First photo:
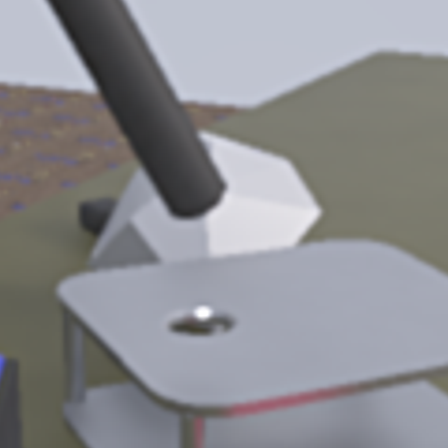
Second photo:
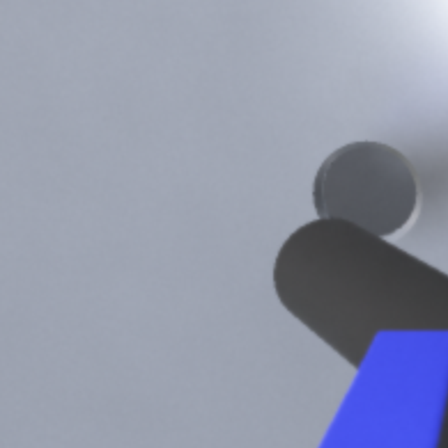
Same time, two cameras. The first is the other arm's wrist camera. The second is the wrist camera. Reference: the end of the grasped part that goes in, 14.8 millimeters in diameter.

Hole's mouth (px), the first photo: (199, 321)
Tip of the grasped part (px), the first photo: (202, 206)
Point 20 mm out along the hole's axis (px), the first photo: (199, 238)
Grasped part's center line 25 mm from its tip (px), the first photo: (149, 114)
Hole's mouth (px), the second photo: (367, 194)
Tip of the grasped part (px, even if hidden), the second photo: (323, 267)
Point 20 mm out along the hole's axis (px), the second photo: (343, 223)
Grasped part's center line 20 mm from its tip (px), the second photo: (371, 301)
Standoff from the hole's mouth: 25.7 mm
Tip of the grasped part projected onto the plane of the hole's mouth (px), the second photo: (356, 225)
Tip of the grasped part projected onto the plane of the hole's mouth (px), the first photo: (202, 313)
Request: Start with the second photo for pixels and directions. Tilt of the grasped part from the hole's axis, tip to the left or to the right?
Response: Left
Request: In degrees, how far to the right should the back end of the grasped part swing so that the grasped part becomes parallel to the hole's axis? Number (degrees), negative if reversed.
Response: -29
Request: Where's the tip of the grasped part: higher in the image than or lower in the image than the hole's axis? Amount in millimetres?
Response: 5.0 mm lower
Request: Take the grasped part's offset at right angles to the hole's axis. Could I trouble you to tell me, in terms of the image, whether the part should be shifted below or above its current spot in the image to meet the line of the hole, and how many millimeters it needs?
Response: Above, 5.0 mm
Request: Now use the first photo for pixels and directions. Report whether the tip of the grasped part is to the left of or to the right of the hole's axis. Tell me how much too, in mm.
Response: 0.7 mm right
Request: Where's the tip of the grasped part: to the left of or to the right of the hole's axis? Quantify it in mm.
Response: 0.7 mm right
